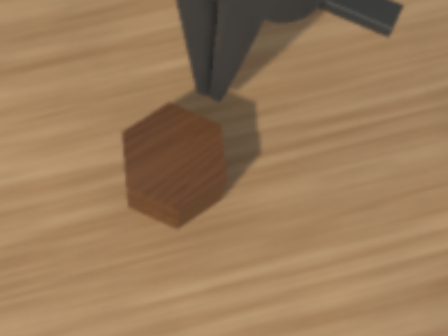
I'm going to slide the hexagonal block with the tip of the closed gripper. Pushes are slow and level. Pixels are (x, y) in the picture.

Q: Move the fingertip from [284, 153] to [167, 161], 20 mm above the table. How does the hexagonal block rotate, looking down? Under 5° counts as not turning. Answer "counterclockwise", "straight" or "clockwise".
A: straight
